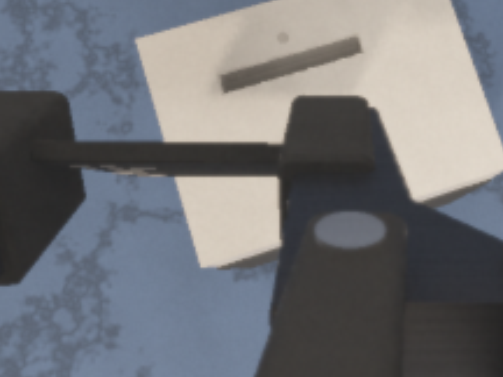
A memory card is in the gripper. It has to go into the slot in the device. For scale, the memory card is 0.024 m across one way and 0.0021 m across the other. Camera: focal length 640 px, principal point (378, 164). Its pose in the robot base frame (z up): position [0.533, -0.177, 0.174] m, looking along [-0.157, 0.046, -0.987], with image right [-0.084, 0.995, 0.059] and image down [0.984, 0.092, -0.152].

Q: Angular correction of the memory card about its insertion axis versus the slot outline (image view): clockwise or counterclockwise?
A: counterclockwise

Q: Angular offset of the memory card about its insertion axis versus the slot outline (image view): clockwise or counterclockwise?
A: clockwise

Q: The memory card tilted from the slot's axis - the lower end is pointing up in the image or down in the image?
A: up

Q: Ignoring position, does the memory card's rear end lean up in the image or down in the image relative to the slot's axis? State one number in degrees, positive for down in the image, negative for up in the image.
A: 5

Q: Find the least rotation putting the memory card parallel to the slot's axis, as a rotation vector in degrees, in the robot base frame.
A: [0, -5, 0]

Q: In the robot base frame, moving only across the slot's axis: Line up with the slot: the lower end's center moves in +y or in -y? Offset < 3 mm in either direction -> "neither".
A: +y

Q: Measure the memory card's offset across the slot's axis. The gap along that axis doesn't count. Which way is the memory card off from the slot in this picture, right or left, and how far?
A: Left, 9 mm

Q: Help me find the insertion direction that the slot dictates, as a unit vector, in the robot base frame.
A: [0.00, 0.00, -1.00]

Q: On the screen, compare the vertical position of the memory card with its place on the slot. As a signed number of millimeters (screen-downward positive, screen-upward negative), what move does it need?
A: -21 mm

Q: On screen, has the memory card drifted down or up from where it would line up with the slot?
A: Down

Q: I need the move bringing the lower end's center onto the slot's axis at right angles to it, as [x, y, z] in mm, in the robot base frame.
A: [-21.6, 6.9, 0.0]

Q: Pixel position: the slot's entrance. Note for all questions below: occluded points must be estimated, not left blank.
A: (291, 63)

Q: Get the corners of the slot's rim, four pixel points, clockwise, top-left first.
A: (218, 75), (357, 34), (363, 52), (223, 93)

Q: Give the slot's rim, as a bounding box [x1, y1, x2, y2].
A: [218, 34, 363, 93]

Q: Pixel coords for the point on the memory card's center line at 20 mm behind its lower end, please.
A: (188, 160)

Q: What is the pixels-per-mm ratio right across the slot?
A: 5.8

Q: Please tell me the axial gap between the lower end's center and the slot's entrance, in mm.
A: 14

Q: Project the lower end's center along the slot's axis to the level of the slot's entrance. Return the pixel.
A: (236, 182)
